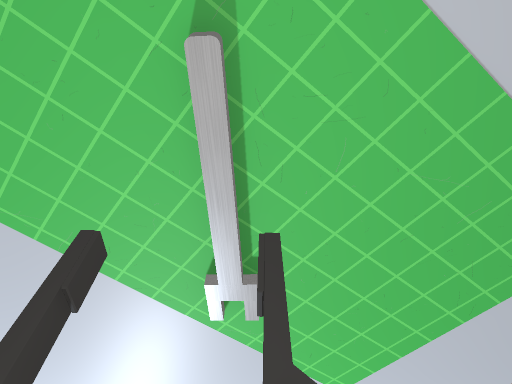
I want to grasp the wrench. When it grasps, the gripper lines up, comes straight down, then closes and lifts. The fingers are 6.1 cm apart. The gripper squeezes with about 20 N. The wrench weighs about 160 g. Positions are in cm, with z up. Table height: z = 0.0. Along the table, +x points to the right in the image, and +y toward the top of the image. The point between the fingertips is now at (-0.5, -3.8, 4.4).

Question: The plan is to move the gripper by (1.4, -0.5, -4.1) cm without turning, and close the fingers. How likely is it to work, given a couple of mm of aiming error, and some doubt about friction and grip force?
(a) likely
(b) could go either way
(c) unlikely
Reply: a

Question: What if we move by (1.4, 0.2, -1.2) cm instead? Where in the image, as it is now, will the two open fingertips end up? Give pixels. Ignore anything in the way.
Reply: (147, 221) and (293, 223)

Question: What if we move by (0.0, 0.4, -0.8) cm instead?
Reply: (109, 222) and (259, 224)
